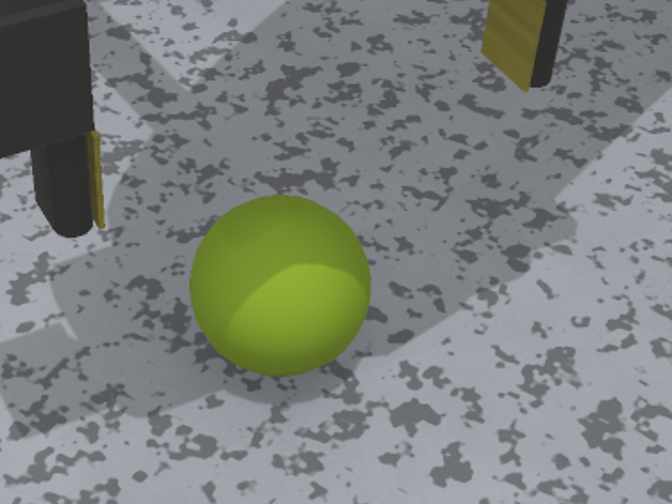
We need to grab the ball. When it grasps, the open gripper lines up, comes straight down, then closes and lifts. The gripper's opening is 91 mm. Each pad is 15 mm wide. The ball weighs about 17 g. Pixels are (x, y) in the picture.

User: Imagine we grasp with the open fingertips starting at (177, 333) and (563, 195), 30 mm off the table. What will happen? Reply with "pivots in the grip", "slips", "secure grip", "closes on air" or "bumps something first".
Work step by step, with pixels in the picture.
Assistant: Way in: clear.
The fingers overlap it by 7 mm from their tips.
They meet a corner or a slope.
That's too steep for friction to hold.
Answer: slips
